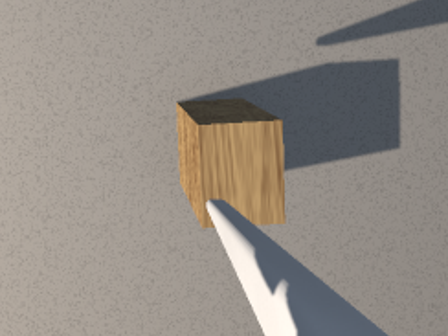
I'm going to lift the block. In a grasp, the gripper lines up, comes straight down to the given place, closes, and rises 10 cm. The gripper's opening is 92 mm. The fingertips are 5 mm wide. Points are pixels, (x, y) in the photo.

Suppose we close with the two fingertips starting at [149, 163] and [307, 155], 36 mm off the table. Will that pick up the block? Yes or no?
Yes
